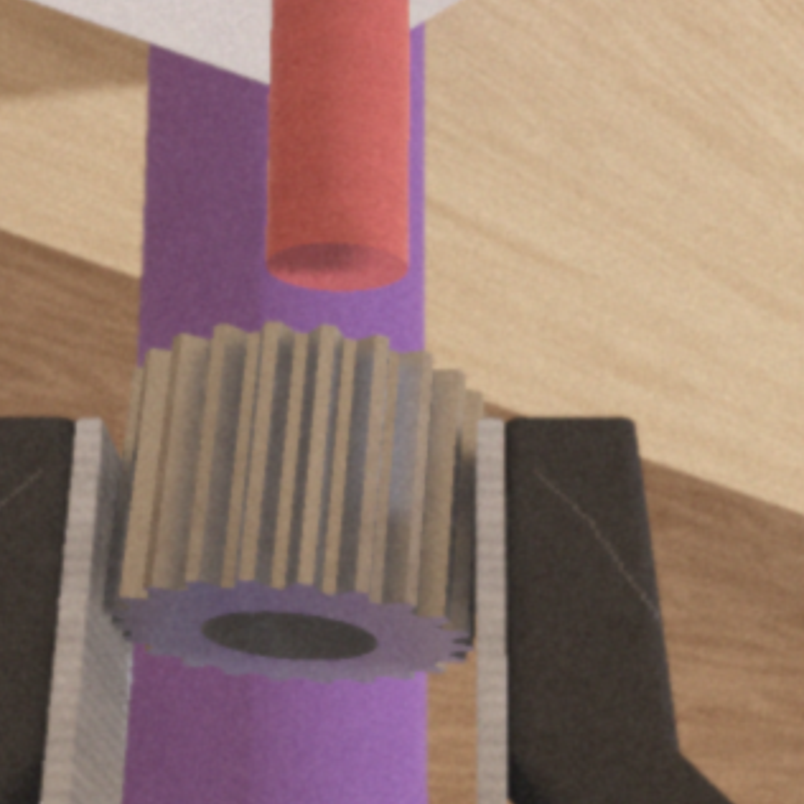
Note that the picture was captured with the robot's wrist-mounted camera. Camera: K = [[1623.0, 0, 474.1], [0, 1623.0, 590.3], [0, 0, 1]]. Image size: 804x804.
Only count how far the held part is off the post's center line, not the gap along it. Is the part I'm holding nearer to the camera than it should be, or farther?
It's nearer than it should be.

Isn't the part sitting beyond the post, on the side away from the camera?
No

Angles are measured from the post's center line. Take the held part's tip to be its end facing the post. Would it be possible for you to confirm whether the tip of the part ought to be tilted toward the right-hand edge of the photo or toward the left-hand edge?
It ought to be tilted toward the left-hand edge.

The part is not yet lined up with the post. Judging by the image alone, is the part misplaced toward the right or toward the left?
Toward the left

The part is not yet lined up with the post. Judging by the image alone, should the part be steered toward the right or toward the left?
Toward the right

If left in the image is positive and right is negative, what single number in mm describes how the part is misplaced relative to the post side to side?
+1.7 mm

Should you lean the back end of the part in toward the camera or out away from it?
away
